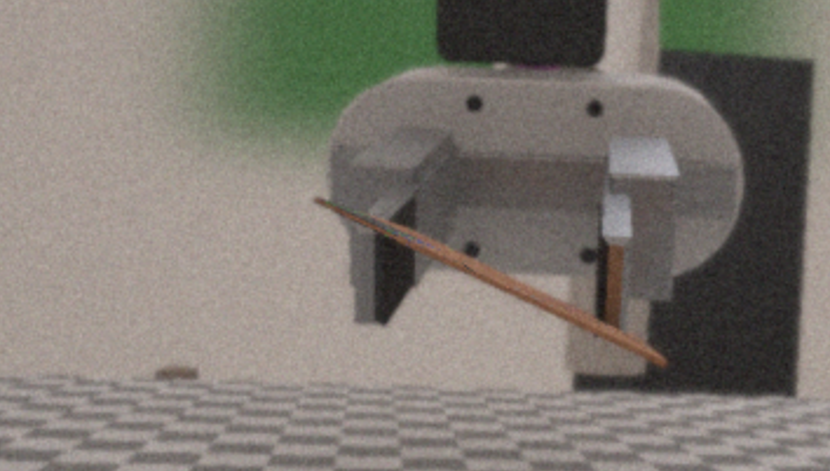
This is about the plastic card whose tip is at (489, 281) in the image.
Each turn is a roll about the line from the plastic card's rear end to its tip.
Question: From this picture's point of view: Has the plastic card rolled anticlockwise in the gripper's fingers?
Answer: no
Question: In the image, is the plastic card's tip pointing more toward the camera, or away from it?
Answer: toward
